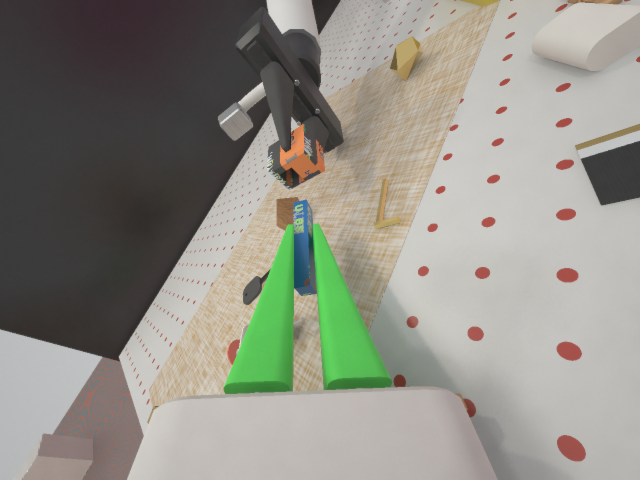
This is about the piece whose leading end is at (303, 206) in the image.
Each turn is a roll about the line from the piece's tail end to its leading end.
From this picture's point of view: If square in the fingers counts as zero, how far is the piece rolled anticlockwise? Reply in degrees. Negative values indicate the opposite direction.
18

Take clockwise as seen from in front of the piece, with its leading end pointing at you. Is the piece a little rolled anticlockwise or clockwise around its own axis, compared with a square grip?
clockwise

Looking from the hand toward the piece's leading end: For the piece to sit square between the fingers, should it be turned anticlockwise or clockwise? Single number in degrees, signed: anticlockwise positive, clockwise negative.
-18

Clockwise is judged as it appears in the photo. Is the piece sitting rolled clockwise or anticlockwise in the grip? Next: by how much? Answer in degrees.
anticlockwise, 18°
